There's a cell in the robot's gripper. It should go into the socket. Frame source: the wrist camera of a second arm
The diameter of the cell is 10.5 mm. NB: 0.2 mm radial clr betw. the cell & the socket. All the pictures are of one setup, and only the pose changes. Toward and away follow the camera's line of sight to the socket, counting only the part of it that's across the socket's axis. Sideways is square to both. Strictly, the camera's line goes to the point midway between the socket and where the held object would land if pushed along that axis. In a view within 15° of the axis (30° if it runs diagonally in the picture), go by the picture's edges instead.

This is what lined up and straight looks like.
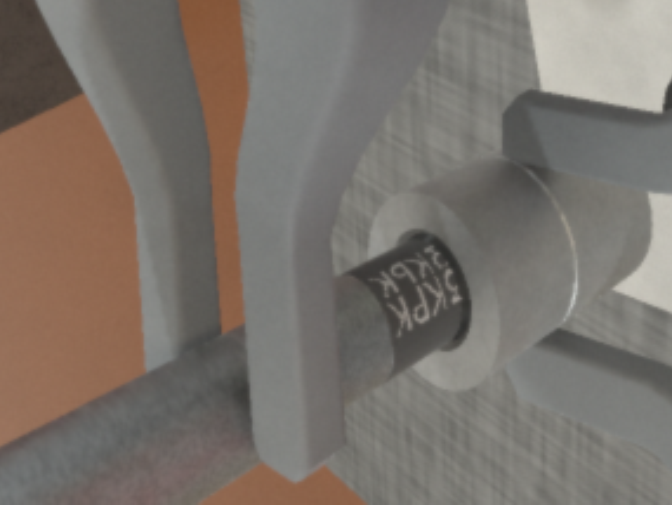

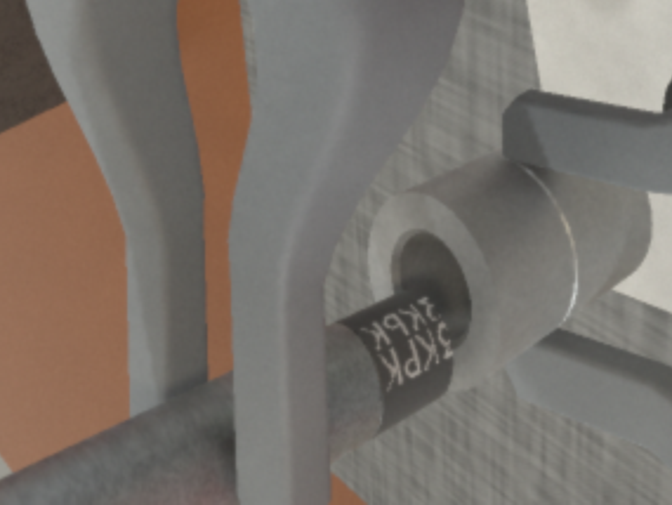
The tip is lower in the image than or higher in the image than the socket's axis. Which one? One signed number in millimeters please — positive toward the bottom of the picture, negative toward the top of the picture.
+4.0

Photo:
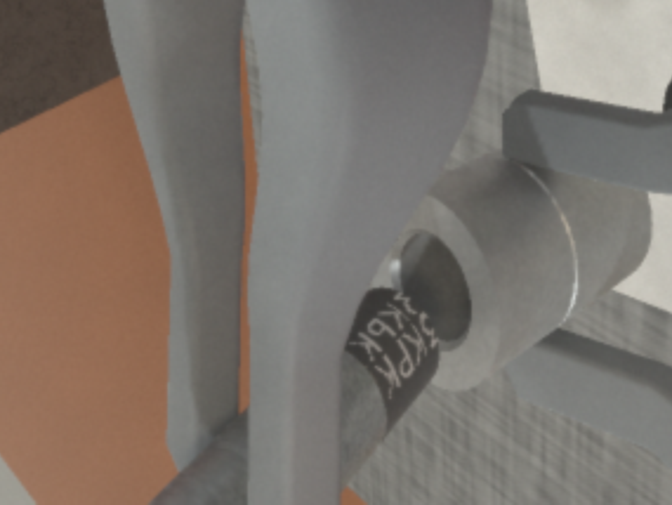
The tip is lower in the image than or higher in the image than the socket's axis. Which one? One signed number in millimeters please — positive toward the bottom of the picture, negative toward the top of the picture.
+2.2

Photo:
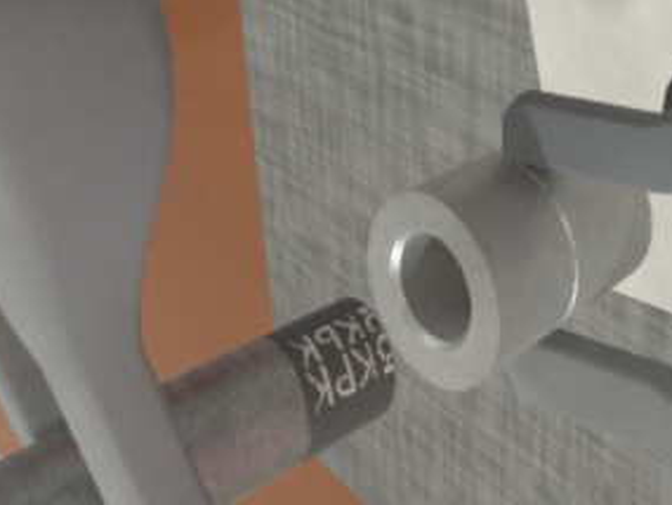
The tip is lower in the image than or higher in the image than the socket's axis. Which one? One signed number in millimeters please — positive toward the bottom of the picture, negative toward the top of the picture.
+2.1

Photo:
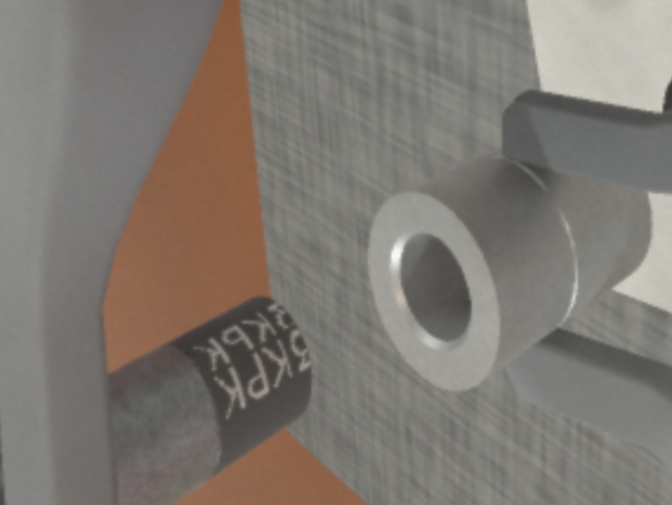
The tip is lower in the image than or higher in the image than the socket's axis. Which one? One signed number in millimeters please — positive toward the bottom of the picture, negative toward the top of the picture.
-1.5

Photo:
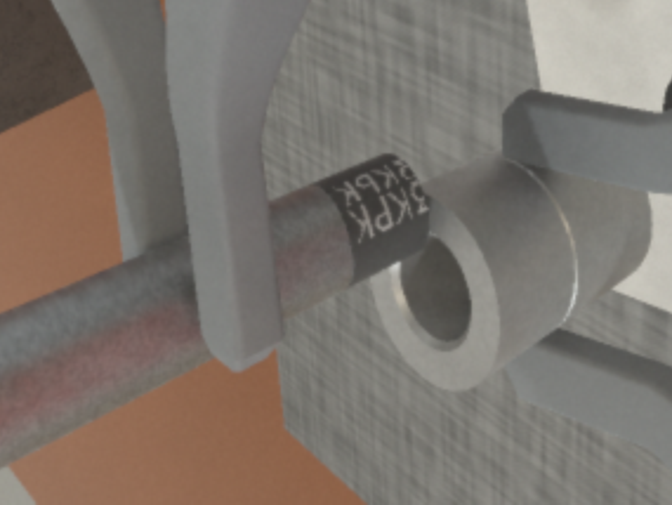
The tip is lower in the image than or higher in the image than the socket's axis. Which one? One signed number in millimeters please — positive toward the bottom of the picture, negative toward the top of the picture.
-9.0

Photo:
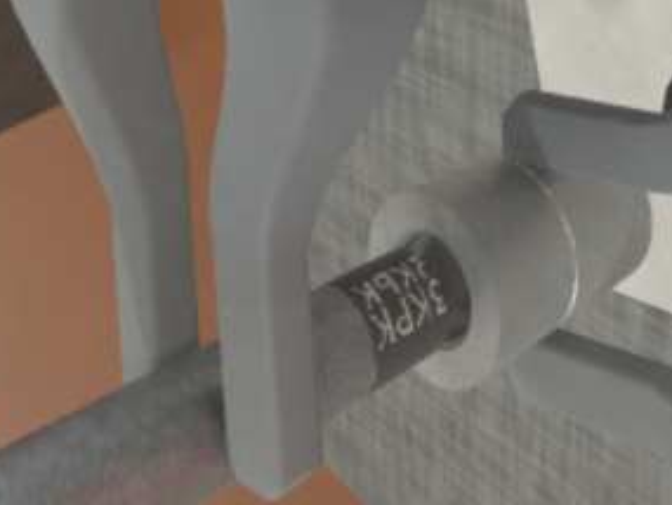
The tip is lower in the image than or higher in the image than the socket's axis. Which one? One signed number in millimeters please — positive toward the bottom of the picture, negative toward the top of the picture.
+0.1

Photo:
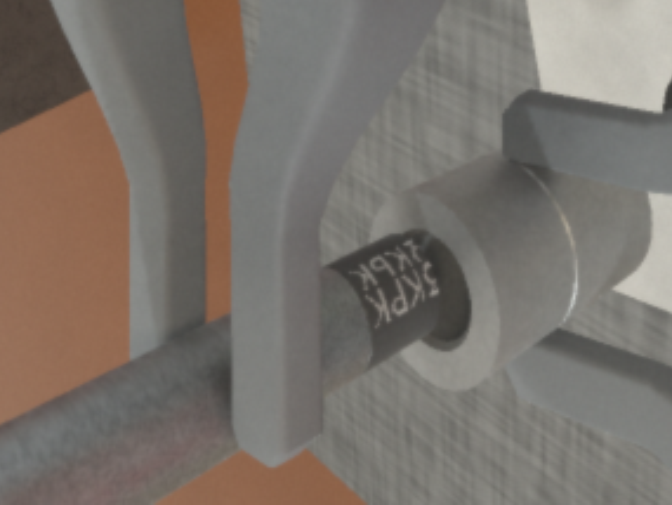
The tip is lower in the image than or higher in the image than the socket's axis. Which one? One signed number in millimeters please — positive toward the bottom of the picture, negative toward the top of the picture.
-1.6
